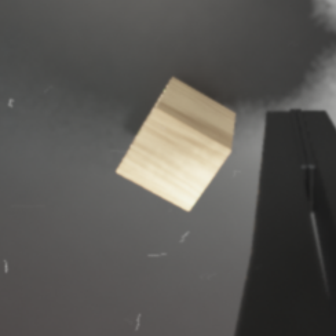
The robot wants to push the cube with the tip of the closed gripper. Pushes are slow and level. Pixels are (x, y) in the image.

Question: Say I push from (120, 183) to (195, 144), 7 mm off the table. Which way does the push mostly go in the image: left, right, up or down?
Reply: right

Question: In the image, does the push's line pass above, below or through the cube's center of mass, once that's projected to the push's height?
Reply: Below it

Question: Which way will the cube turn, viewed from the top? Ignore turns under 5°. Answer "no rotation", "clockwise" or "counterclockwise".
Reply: counterclockwise
